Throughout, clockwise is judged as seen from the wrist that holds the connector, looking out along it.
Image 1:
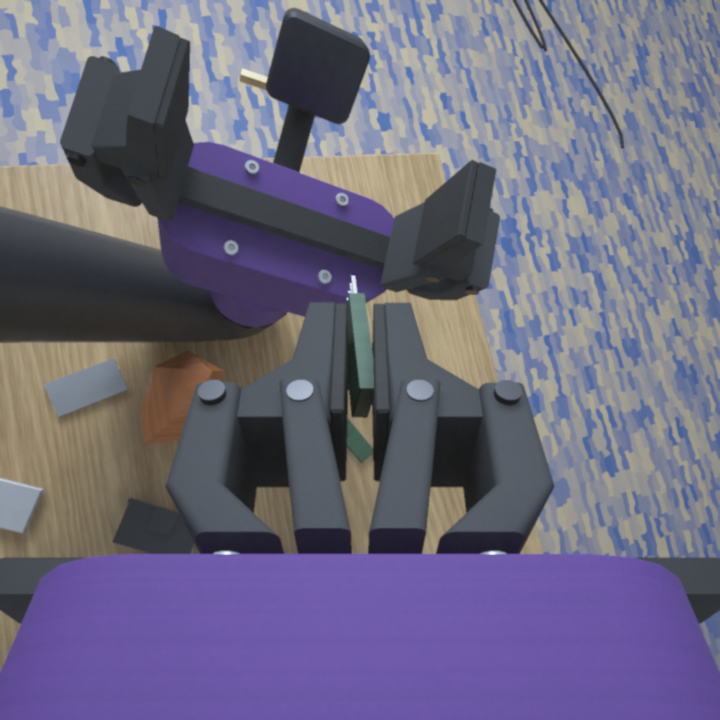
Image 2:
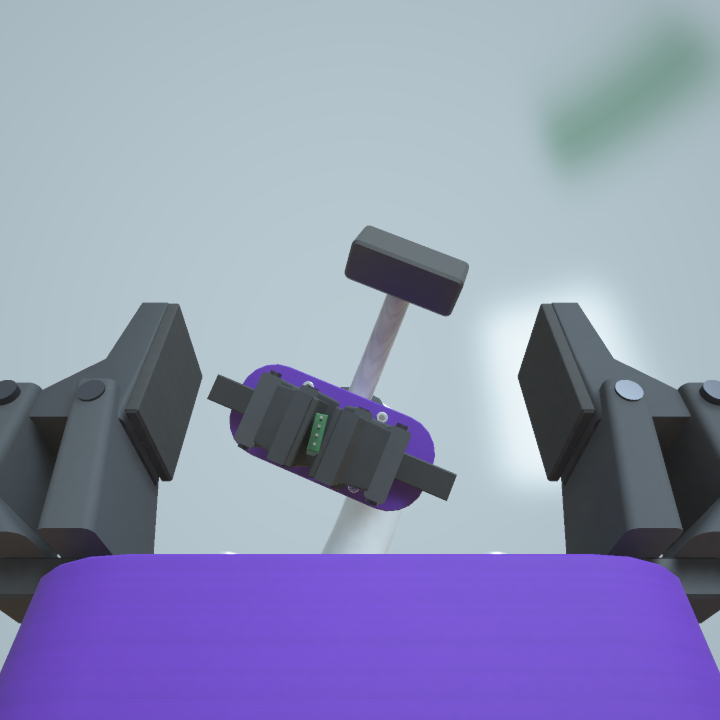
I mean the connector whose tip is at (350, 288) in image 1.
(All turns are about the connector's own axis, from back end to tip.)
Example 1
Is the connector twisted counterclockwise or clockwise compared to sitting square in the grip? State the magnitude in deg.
Clockwise, 9°
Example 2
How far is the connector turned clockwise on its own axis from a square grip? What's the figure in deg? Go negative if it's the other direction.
9
